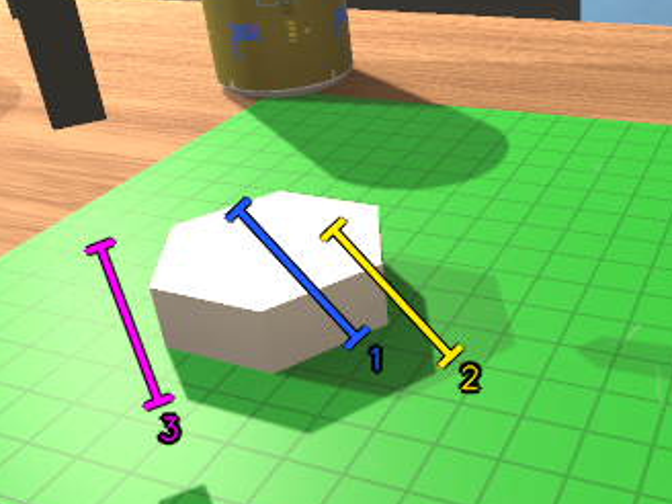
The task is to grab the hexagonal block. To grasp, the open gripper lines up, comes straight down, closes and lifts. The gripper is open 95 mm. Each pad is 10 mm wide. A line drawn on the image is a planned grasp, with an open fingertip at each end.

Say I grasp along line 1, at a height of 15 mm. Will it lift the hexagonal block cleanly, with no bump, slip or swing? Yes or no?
Yes
